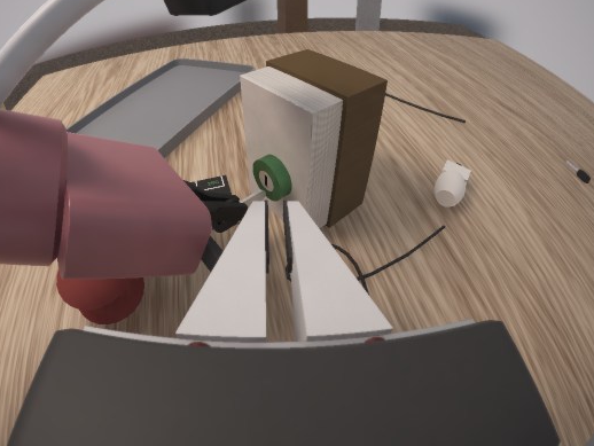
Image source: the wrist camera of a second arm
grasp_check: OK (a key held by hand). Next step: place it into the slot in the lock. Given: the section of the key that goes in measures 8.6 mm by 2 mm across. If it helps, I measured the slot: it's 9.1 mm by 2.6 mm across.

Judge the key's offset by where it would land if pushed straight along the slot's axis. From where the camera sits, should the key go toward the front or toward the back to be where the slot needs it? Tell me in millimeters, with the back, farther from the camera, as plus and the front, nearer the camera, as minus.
-6.9 mm
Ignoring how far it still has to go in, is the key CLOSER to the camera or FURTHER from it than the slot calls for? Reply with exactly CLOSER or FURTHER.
FURTHER
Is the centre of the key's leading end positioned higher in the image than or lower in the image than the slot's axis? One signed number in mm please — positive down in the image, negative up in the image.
6.3
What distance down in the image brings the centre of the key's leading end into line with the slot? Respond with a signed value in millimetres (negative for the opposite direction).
-6.3
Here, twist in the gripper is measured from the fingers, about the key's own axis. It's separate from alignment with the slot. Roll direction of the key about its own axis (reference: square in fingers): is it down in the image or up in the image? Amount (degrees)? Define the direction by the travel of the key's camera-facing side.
Unclear from this view: somewhere between 22.0 degrees up and 19.0 degrees down. I'd look again from closer, or from another side.
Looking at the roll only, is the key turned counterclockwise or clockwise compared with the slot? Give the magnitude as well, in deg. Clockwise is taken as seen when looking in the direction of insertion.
Hard to tell from this view: probably between 35.0 degrees clockwise and 6.0 degrees counterclockwise. I'd look again from closer, or from another side.
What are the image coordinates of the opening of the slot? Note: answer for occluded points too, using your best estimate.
(266, 181)
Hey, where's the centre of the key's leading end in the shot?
(264, 192)
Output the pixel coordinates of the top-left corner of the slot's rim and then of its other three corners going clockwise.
(264, 174), (267, 176), (267, 187), (265, 185)
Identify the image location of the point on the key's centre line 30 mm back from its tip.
(227, 215)
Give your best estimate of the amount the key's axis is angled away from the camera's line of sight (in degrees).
61.1 degrees
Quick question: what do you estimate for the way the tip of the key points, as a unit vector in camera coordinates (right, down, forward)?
[0.75, -0.42, 0.50]
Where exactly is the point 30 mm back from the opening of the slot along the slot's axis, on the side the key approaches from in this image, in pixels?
(226, 202)
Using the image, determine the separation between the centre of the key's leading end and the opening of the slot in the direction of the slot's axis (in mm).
1.5 mm
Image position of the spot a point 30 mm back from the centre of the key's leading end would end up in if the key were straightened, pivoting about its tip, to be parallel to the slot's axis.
(226, 214)
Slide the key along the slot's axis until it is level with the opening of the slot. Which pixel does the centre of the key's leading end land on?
(266, 191)
